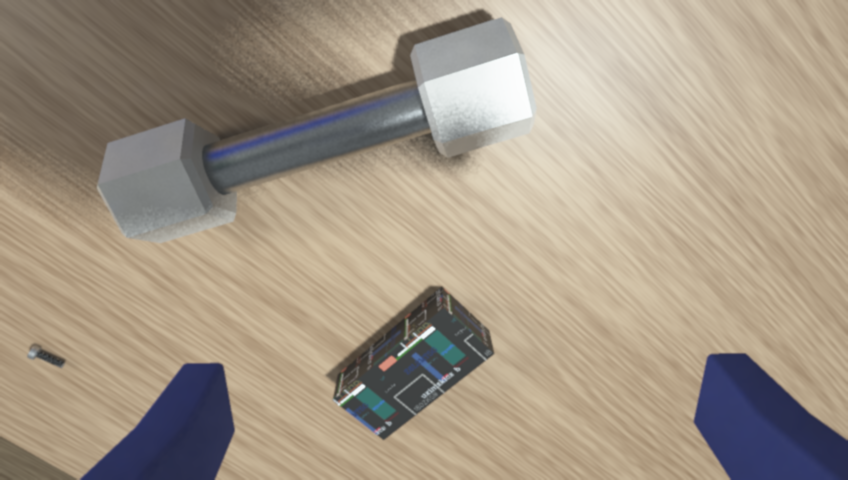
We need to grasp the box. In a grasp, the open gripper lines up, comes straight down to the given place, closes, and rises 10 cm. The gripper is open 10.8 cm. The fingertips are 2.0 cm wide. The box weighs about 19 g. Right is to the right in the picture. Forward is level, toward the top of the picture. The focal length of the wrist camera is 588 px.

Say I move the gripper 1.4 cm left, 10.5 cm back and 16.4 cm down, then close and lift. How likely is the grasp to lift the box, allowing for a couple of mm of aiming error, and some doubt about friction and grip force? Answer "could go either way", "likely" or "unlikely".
likely

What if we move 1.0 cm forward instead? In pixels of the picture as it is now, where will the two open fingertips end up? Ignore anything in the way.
(223, 362) and (708, 353)
